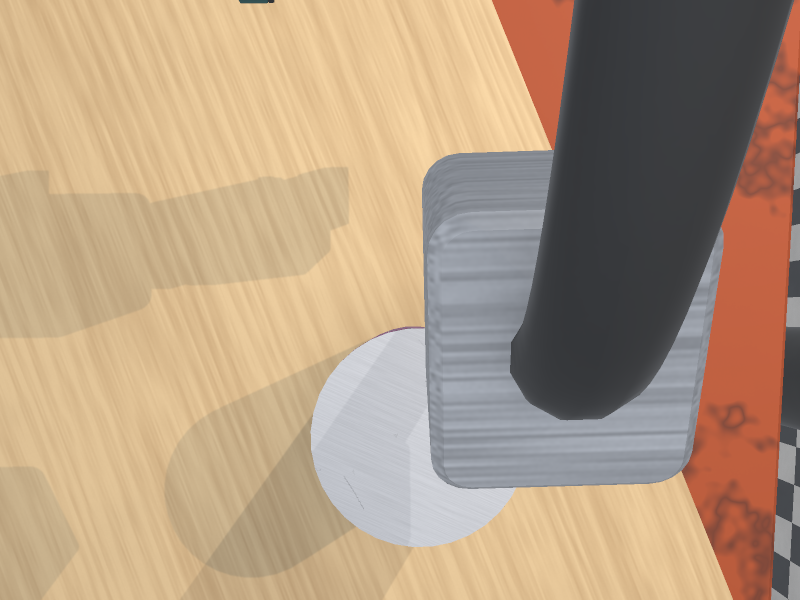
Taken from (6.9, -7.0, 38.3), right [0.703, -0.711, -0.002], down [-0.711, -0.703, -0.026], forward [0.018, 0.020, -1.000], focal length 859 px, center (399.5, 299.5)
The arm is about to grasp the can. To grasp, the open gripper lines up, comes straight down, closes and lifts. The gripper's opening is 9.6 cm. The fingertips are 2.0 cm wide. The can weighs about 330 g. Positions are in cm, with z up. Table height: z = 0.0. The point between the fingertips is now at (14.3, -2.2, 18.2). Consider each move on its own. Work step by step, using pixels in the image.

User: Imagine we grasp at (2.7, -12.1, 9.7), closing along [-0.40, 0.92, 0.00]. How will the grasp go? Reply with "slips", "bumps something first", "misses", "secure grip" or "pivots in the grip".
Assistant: Open fingertips: (286, 469) and (557, 574)
Their height above the table: 9.7 cm
Way in: clear.
The fingers overlap it by 2.5 cm from their tips.
They meet a corner or a slope.
That's too steep for friction to hold.
Answer: slips

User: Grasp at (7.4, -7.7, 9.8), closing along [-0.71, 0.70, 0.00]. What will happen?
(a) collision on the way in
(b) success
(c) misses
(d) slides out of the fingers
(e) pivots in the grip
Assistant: Open fingertips: (283, 329) and (572, 326)
Their height above the table: 9.8 cm
Way in: clear.
The fingers overlap it by 2.4 cm from their tips.
They meet a corner or a slope.
That's too steep for friction to hold.
Answer: d

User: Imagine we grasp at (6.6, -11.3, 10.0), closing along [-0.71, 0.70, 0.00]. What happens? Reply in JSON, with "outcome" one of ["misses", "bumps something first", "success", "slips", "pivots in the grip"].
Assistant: Open fingertips: (342, 423) and (634, 420)
Their height above the table: 10.0 cm
Way in: a finger hits the can at (334, 464).
Answer: {"outcome": "bumps something first"}

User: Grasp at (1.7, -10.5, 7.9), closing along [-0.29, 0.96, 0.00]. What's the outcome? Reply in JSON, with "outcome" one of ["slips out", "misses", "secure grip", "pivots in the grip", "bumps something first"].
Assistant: Open fingertips: (247, 436) and (489, 564)
Their height above the table: 7.9 cm
Way in: clear.
The fingers overlap it by 4.3 cm from their tips.
They meet a corner or a slope.
That's too steep for friction to hold.
Answer: {"outcome": "slips out"}
